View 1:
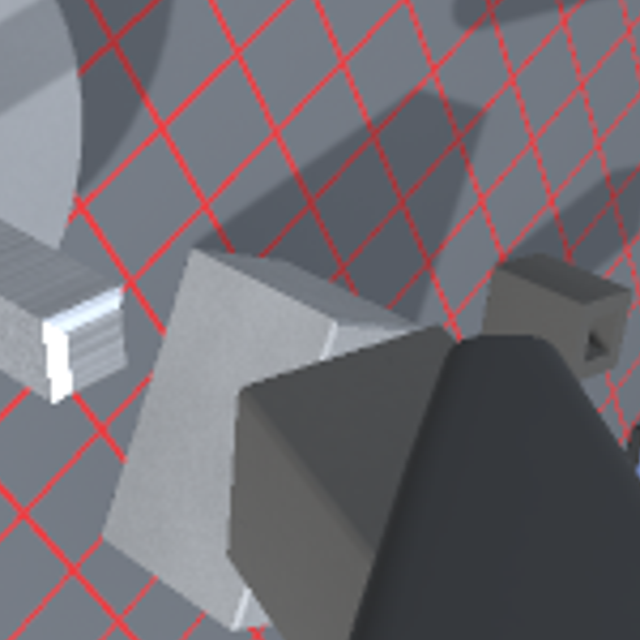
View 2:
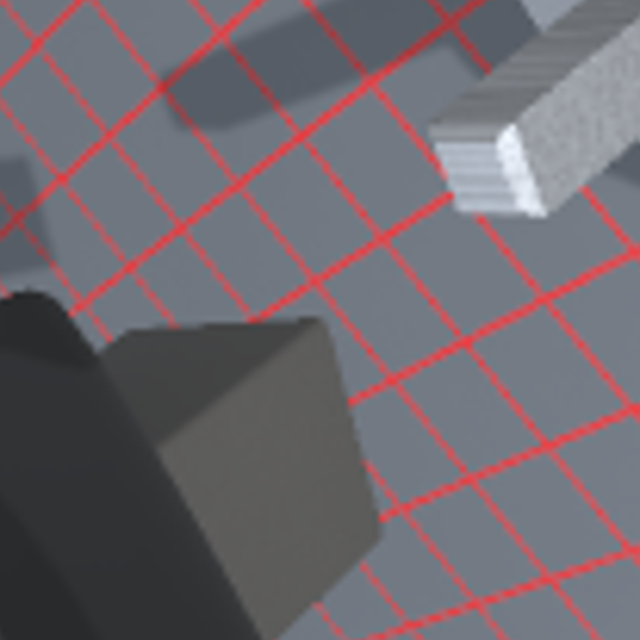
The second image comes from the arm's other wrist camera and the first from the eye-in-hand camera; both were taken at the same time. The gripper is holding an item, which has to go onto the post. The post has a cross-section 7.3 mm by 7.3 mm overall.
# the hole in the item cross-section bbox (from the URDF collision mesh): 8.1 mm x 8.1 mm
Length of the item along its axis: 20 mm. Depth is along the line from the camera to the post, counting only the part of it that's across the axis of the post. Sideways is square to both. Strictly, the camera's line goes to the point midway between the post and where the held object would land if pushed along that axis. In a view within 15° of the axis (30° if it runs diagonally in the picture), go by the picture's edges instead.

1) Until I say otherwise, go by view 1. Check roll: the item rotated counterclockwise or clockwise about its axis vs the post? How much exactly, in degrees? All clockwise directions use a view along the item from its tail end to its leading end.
0 degrees

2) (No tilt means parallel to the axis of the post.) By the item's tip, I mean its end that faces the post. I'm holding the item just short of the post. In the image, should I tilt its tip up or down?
Down

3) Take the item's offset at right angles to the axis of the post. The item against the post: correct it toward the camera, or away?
away

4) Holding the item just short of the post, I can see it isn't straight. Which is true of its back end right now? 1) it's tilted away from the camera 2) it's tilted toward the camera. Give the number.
2

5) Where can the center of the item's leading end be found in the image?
(332, 440)

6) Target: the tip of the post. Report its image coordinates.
(96, 349)

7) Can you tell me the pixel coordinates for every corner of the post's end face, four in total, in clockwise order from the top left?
(64, 333), (120, 307), (125, 364), (71, 391)

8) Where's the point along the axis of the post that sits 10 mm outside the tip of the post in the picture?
(180, 400)

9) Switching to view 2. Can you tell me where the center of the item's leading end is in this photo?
(253, 431)

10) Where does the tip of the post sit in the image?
(476, 177)

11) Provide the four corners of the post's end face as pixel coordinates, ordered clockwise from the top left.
(433, 143), (495, 143), (519, 210), (457, 209)

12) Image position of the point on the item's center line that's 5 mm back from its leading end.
(212, 464)

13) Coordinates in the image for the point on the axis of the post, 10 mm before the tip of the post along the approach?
(384, 252)

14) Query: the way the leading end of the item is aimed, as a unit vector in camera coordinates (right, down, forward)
[0.64, -0.37, 0.67]

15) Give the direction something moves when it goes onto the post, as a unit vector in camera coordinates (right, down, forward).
[0.74, -0.52, 0.43]

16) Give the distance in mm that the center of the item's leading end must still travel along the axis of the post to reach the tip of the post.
25 mm

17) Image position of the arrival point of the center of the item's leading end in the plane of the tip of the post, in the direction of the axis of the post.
(493, 228)

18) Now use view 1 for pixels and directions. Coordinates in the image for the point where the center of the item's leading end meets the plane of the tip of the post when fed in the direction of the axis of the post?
(92, 303)
